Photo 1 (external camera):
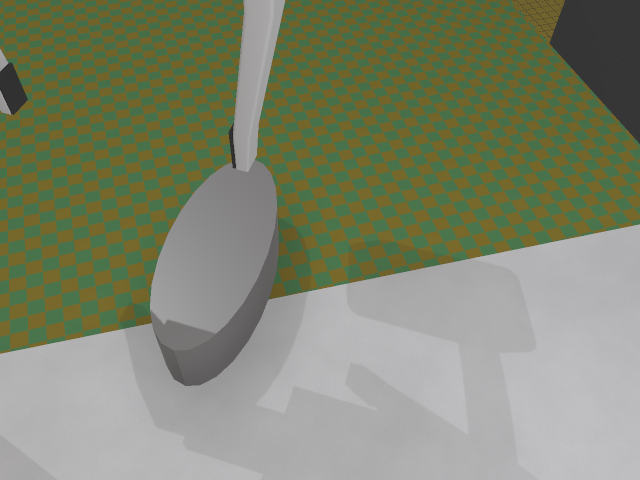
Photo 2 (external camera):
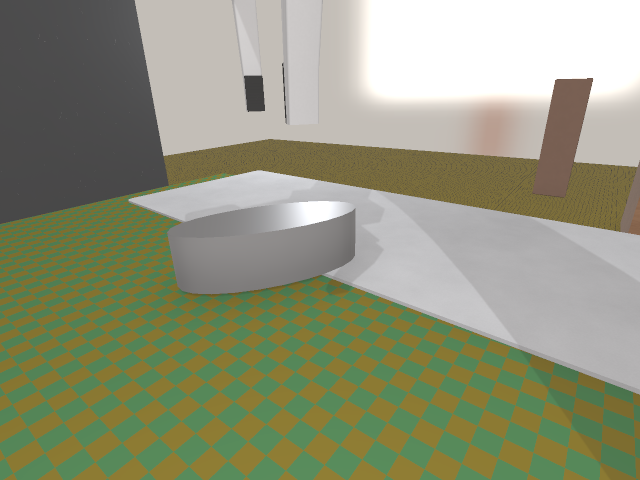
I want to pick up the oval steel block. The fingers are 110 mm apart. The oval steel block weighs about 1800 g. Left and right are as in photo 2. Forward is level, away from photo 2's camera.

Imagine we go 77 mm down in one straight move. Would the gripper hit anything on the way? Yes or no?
Yes
